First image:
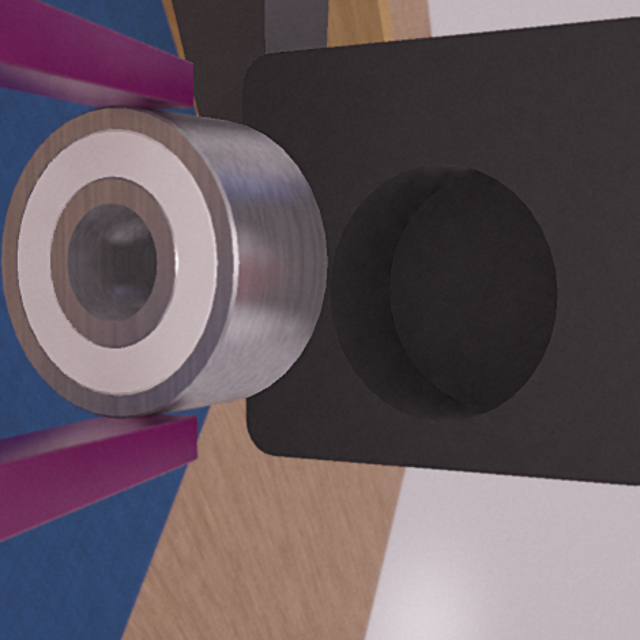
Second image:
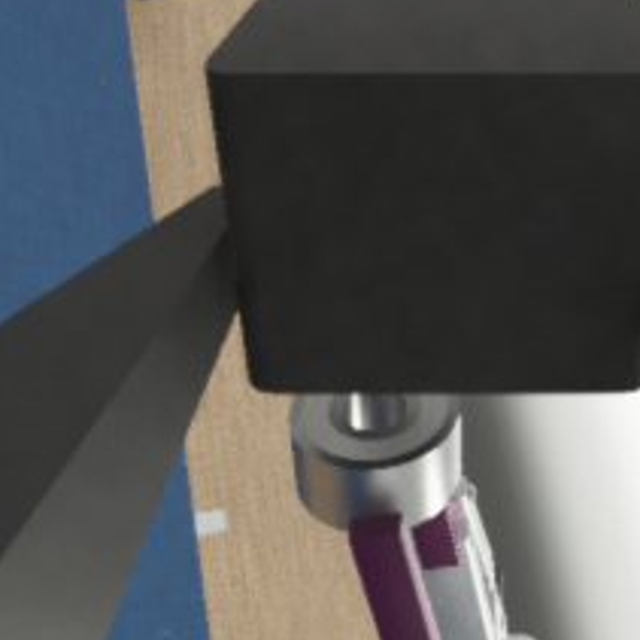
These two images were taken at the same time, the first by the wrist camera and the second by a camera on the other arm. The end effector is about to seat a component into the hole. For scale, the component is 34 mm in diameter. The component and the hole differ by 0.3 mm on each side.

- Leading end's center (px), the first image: [209, 261]
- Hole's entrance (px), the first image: [438, 293]
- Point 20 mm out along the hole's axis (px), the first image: [359, 297]
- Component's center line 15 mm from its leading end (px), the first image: [121, 262]
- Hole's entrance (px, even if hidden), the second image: [454, 275]
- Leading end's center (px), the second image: [374, 407]
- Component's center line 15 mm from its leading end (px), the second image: [378, 464]
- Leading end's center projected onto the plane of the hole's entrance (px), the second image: [367, 287]
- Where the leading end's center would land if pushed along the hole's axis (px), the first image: [337, 261]
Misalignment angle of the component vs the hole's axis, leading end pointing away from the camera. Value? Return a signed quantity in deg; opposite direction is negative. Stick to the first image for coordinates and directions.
-0.4
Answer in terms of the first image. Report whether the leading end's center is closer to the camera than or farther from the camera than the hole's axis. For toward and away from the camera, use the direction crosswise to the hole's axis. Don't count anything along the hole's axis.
Farther
